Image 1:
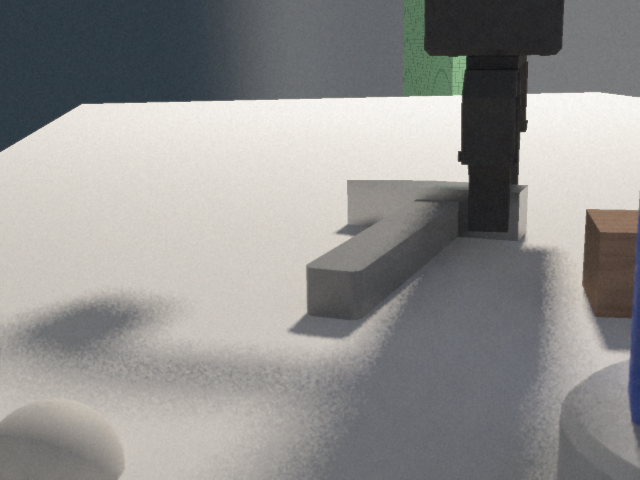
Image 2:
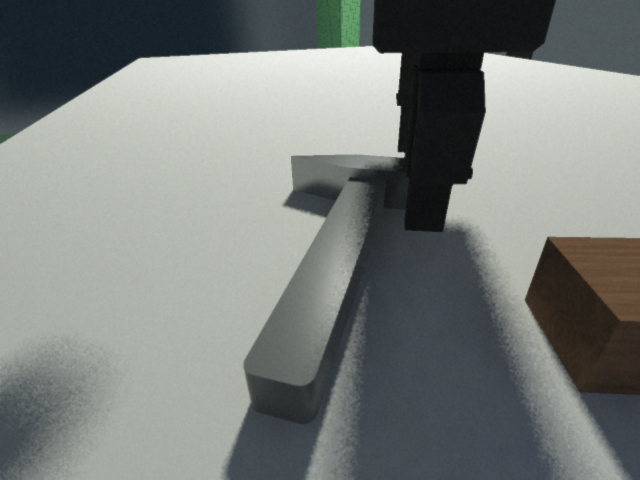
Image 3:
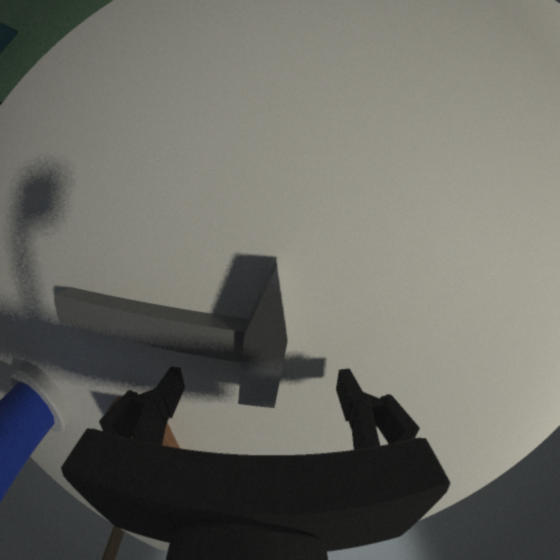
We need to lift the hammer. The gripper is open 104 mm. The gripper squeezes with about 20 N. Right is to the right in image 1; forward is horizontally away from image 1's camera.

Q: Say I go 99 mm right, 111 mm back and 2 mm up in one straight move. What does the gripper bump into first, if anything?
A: The bar
